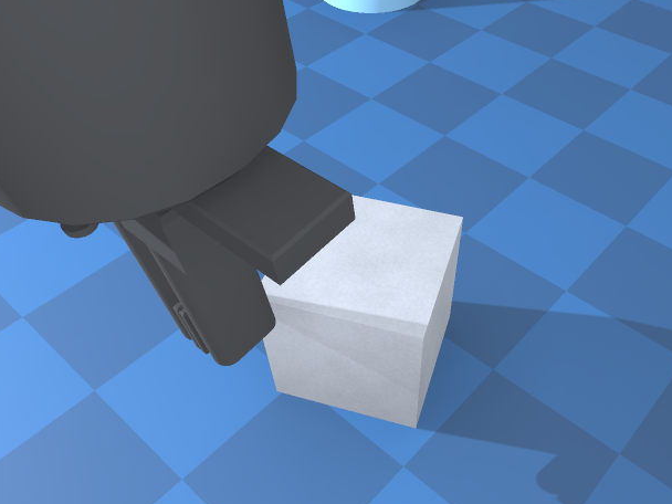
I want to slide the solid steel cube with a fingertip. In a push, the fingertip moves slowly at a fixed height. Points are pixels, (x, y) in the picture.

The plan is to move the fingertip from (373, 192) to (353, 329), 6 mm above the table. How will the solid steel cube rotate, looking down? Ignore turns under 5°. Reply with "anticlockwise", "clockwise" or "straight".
anticlockwise
